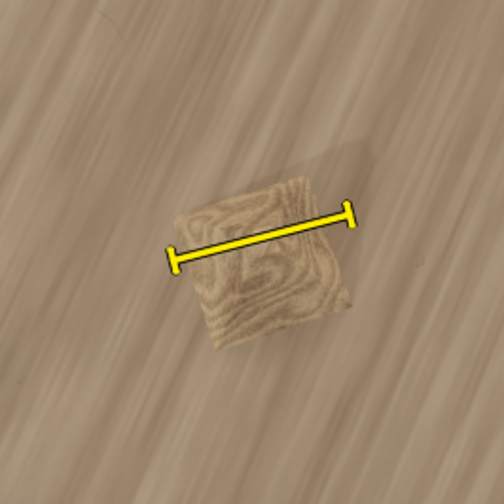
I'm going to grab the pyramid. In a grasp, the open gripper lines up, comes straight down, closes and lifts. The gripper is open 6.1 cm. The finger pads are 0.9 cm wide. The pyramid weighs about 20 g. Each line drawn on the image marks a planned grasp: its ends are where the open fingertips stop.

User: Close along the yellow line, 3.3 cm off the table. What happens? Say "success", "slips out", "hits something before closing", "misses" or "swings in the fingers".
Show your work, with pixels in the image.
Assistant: Open fingertips: (173, 260) and (349, 214)
Way in: clear.
Between the pads: nothing. They close 0.2 cm short of it.
Answer: misses
